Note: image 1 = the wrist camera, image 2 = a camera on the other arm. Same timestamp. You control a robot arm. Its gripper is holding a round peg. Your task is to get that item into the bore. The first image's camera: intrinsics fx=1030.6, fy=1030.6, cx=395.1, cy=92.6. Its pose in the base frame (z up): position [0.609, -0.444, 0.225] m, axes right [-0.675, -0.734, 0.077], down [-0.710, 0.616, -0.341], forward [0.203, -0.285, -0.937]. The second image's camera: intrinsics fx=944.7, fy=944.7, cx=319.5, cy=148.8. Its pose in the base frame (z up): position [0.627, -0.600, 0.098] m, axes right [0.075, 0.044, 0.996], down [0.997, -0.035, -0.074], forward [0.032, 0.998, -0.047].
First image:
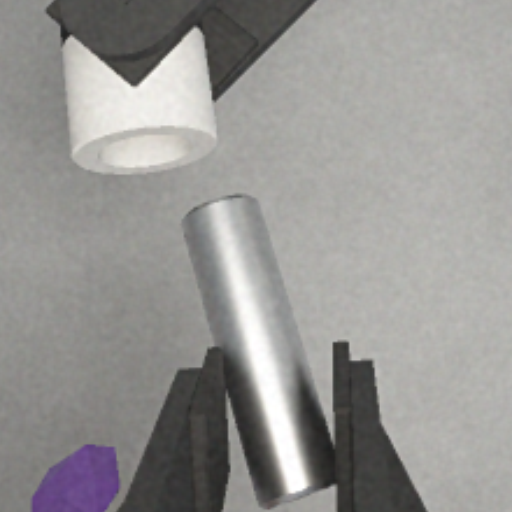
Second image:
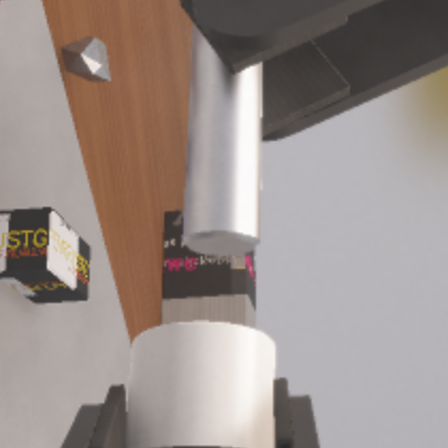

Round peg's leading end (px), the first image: [219, 208]
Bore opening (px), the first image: [146, 151]
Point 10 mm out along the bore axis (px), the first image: [153, 213]
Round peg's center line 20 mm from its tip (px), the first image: [257, 339]
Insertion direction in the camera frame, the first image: [-0.19, -0.92, 0.34]
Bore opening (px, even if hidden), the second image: [204, 344]
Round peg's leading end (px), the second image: [221, 246]
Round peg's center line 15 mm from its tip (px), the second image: [224, 155]
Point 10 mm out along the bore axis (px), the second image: [206, 284]
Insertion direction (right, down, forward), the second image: [0.02, 0.87, -0.50]
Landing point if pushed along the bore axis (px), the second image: [218, 321]
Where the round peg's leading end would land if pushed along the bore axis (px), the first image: [208, 132]
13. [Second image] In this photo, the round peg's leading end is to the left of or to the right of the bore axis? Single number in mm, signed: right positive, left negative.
2.0
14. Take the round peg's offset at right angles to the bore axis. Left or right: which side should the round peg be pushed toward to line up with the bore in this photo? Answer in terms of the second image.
left
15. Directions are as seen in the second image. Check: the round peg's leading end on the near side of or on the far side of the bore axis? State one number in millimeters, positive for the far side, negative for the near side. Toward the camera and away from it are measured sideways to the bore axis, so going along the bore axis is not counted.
-10.5
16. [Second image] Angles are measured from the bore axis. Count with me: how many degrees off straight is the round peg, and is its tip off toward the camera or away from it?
8.1 degrees, away from the camera.
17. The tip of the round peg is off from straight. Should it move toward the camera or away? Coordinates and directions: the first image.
toward
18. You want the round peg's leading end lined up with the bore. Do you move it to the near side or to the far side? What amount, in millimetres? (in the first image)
4.8 mm to the far side
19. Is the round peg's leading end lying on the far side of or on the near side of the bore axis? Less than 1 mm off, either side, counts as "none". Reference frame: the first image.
Near side
